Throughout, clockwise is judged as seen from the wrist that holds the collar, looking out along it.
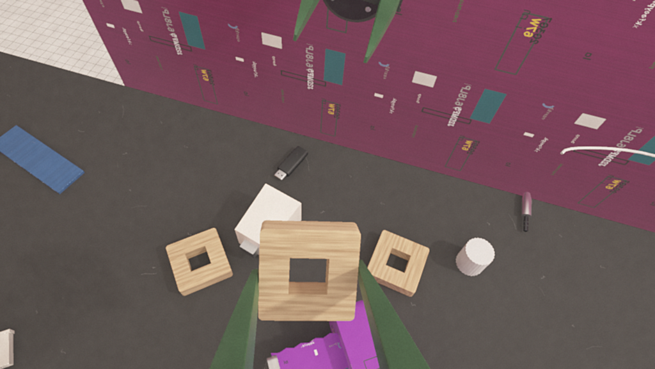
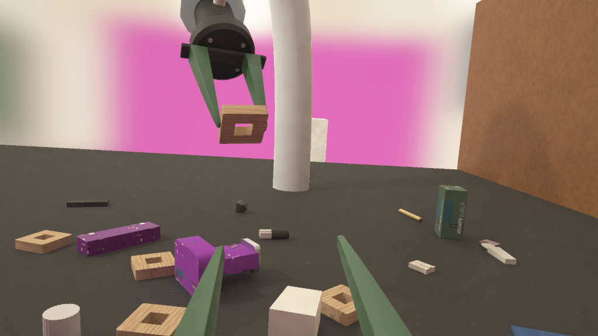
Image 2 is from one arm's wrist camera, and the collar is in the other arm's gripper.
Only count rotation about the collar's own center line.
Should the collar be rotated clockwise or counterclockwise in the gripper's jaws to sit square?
counterclockwise
